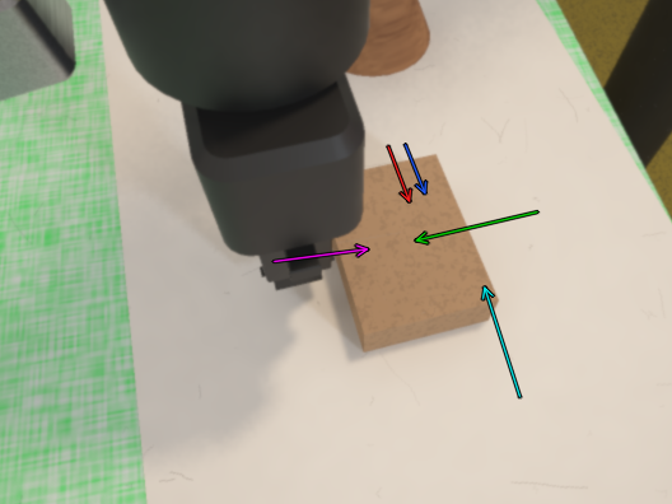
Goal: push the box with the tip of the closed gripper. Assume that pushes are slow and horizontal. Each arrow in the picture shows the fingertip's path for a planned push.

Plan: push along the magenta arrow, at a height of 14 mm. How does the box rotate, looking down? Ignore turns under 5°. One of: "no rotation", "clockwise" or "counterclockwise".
no rotation
